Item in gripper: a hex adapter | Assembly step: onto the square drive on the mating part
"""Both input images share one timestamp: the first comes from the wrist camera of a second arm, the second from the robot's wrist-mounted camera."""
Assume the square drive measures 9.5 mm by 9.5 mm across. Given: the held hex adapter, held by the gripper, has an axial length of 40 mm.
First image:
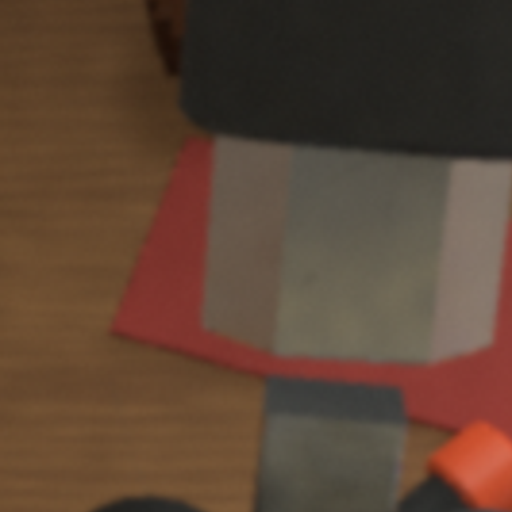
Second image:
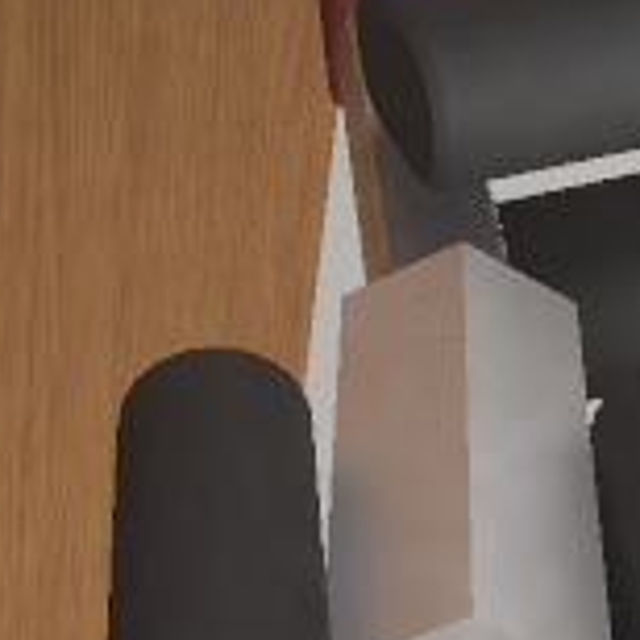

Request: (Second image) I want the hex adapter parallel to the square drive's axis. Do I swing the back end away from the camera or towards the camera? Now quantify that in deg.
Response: 0°
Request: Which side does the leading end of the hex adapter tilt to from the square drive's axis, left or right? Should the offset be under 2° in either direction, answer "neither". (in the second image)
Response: right
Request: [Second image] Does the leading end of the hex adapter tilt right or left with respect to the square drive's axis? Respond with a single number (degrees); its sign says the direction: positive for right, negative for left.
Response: +5
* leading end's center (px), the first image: (345, 339)
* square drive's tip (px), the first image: (334, 399)
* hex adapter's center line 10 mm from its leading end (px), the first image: (360, 187)
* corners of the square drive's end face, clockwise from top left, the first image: (266, 373), (401, 386), (408, 426), (263, 413)
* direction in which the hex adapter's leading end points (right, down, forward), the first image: [-0.05, 0.94, 0.33]
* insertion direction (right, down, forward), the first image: [-0.06, 0.91, 0.41]
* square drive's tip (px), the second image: (443, 324)
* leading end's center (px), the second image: (454, 353)
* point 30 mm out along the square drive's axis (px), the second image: (489, 575)
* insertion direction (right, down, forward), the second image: [-0.01, -0.61, 0.79]
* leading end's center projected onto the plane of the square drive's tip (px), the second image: (448, 322)
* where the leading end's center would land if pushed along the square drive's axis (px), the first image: (337, 401)
